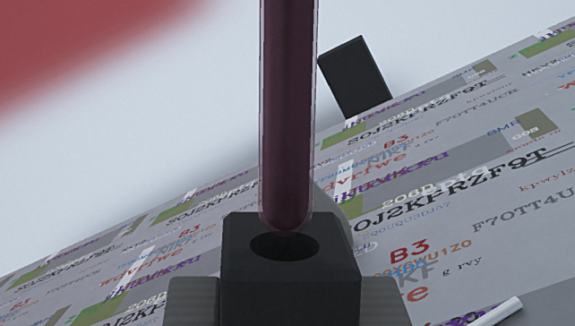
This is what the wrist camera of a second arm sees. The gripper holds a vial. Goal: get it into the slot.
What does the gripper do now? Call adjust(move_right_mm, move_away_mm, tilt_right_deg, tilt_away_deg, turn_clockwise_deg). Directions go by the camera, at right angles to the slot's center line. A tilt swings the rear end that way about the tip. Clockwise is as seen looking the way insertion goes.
adjust(0.0, 0.0, 0, 0, 0)
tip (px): (284, 233)
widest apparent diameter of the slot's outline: 70 px
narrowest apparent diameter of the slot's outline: 31 px
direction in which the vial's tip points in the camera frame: [0.00, 0.97, 0.23]
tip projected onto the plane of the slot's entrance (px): (284, 245)
